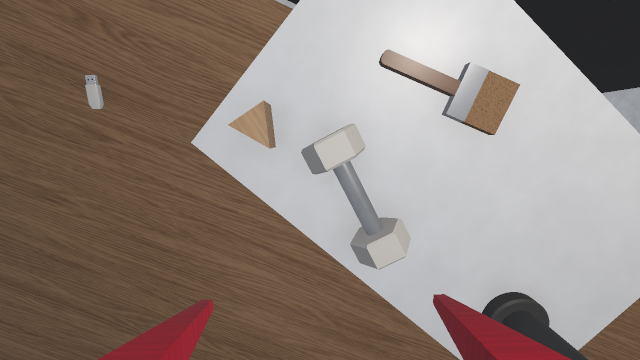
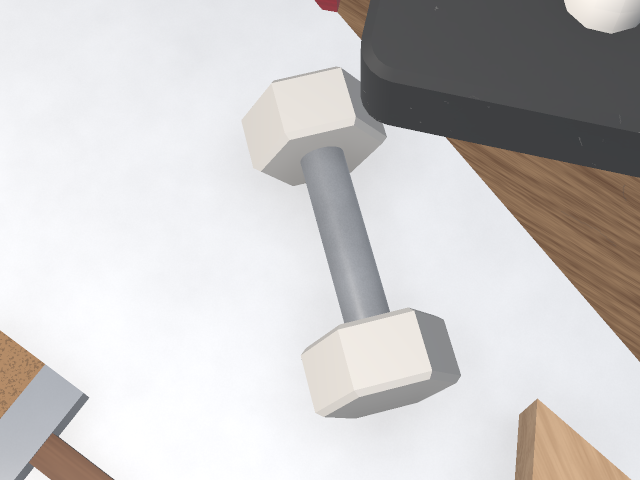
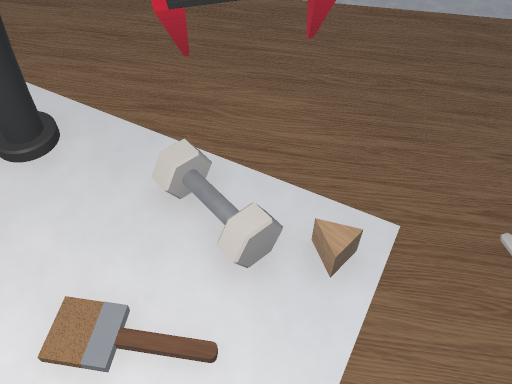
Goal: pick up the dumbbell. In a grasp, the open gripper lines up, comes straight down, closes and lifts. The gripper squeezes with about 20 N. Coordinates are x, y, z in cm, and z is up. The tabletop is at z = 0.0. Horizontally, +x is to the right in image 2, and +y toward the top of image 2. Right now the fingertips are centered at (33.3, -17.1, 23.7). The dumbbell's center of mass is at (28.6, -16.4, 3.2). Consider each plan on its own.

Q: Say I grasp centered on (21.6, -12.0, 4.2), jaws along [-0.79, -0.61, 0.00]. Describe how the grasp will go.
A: A finger hits the dumbbell on the way in.

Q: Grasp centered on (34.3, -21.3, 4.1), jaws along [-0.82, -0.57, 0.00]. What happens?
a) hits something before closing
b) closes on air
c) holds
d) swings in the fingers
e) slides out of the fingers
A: a
